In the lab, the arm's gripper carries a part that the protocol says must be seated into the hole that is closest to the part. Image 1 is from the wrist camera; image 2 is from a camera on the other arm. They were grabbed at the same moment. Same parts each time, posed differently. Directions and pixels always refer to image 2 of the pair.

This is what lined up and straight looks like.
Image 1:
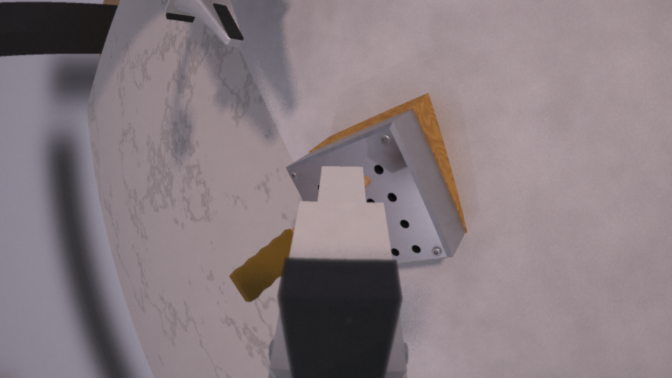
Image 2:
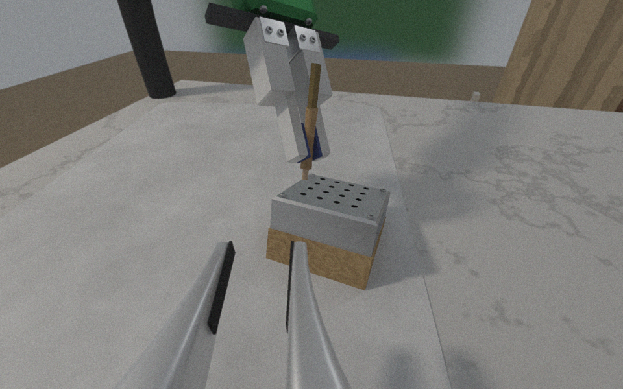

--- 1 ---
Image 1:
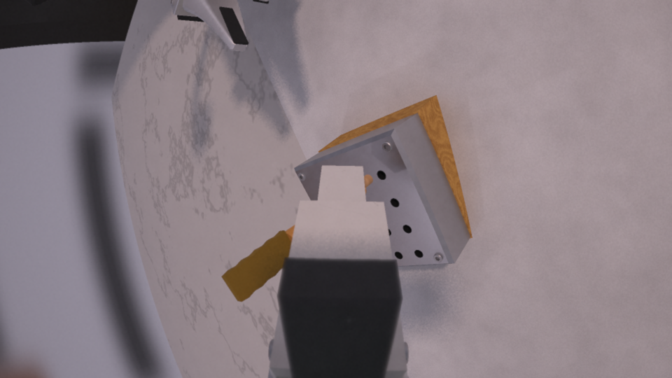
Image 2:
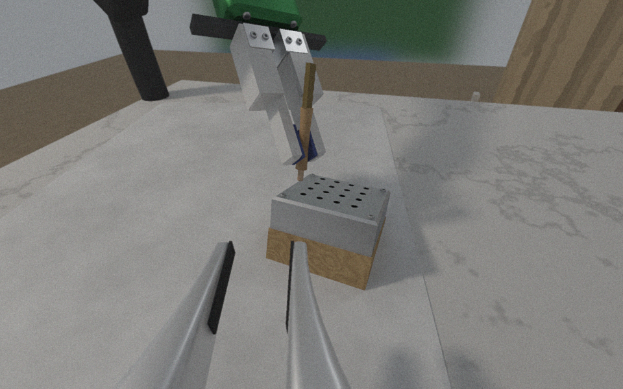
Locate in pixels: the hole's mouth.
[303, 194]
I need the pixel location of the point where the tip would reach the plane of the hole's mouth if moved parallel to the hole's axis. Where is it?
[298, 194]
